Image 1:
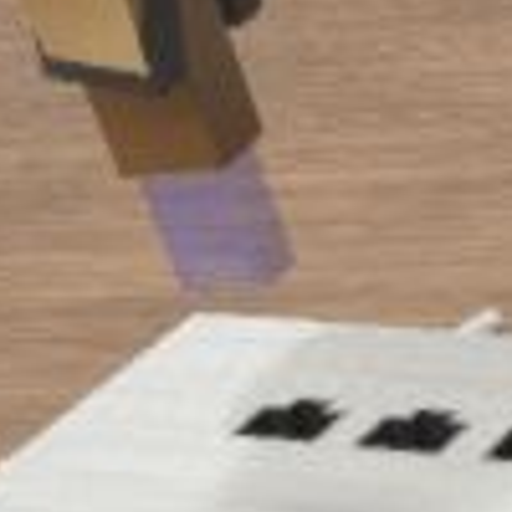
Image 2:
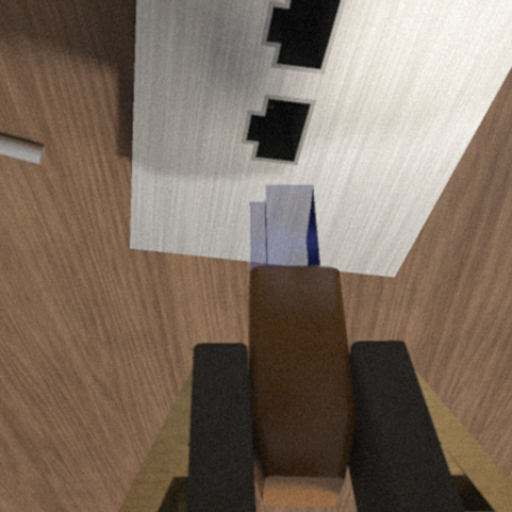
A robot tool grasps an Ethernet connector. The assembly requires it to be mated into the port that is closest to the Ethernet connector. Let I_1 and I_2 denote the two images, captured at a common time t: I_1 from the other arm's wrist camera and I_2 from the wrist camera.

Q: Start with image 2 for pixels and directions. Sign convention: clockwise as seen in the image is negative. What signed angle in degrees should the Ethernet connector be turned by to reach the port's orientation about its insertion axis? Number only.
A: -9
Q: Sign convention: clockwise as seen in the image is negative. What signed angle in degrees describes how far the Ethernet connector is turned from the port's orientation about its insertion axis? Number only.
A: 9
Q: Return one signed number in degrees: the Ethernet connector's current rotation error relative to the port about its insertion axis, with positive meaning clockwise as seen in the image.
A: -9
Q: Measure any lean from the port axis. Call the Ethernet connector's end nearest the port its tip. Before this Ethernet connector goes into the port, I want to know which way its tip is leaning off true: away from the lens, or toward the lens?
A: Toward the lens
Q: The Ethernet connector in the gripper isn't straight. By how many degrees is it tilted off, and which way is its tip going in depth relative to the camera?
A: 3°, tip toward the camera
